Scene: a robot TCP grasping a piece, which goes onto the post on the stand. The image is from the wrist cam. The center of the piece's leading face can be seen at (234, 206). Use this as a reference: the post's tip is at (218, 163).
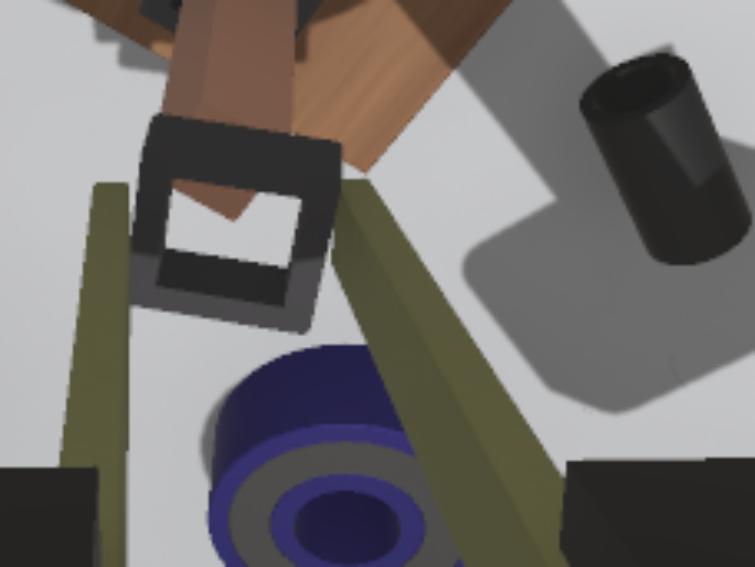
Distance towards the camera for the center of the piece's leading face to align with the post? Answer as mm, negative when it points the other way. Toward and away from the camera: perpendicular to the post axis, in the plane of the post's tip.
4.0

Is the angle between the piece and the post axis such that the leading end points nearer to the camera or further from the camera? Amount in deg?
further, 1 degree

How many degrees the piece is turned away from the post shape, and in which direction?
25° counterclockwise

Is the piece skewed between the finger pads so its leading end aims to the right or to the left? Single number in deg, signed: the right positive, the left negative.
9

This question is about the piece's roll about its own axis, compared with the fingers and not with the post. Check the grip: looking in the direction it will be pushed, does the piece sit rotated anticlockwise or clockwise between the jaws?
It sits rotated clockwise between the jaws.

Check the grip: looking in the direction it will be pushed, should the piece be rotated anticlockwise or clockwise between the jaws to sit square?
It should be rotated anticlockwise between the jaws.
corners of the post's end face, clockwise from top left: (201, 100), (291, 151), (234, 222), (147, 174)
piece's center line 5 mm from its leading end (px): (230, 233)
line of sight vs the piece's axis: 33 degrees
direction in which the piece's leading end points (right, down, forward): [0.15, -0.55, 0.82]
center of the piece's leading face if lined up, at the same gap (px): (217, 170)
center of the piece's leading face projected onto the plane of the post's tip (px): (235, 198)
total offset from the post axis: 4.6 mm
